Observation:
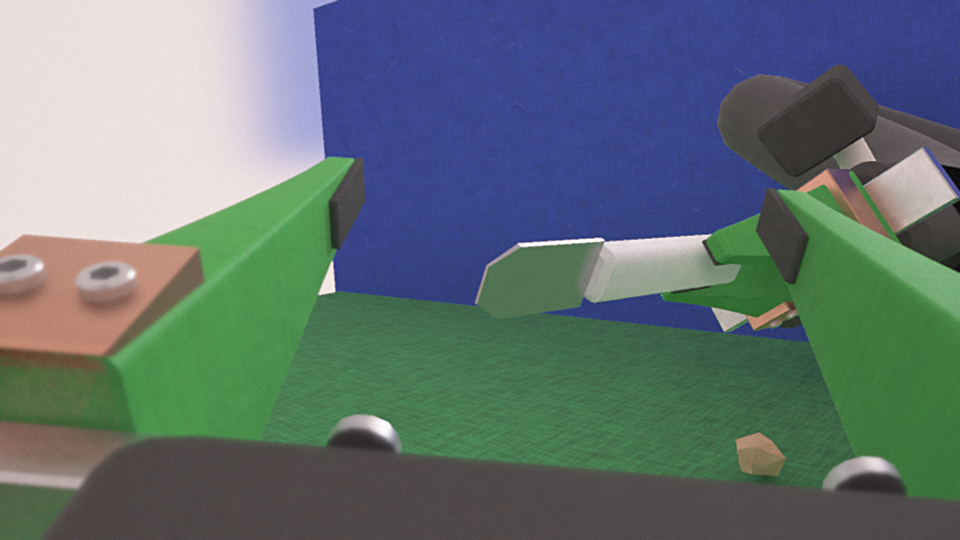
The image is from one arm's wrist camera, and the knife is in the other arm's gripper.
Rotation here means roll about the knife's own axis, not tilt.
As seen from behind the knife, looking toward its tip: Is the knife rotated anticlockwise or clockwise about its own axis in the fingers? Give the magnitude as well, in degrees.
Clockwise, 30°
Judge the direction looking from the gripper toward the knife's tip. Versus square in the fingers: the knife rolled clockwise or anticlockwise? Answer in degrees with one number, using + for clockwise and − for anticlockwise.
30
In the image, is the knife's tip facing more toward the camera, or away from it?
Toward
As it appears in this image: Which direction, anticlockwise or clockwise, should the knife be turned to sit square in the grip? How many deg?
Clockwise, 30°
